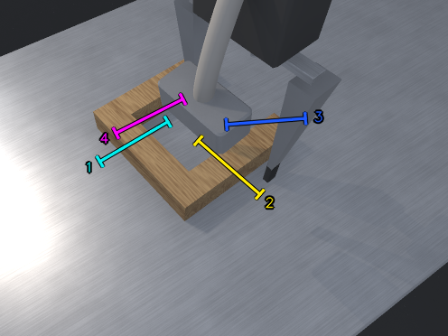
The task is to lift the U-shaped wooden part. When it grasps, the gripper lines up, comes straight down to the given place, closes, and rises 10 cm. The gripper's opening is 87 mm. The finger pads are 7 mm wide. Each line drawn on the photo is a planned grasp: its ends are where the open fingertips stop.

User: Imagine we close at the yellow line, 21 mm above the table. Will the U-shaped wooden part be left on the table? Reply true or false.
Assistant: false
